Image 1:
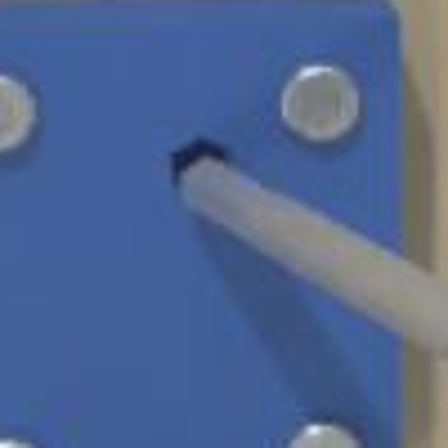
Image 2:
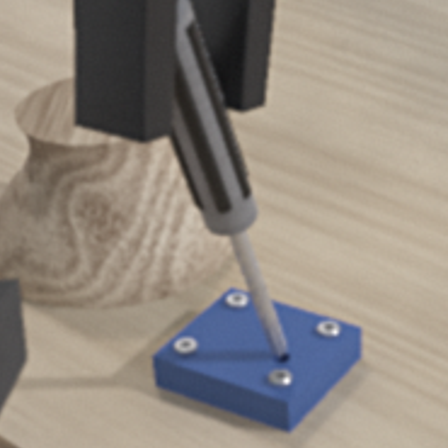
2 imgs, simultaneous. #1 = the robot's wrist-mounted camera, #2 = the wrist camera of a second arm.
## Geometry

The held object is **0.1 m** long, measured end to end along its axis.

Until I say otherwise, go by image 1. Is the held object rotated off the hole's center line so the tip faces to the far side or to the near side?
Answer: near side

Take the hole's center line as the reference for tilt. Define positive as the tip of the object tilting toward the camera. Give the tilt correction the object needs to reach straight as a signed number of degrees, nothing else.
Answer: -6

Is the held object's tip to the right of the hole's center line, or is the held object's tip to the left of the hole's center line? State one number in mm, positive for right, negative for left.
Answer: -0.2

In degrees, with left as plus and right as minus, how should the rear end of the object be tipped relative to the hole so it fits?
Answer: +18°
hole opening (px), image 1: (202, 169)
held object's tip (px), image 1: (204, 184)
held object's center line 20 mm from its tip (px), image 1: (341, 262)
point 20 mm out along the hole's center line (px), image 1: (231, 256)
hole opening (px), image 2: (281, 357)
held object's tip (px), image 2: (279, 349)
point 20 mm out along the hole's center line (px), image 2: (277, 281)
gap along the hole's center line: 1.9 mm
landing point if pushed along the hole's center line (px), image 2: (279, 356)
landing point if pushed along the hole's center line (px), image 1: (202, 176)
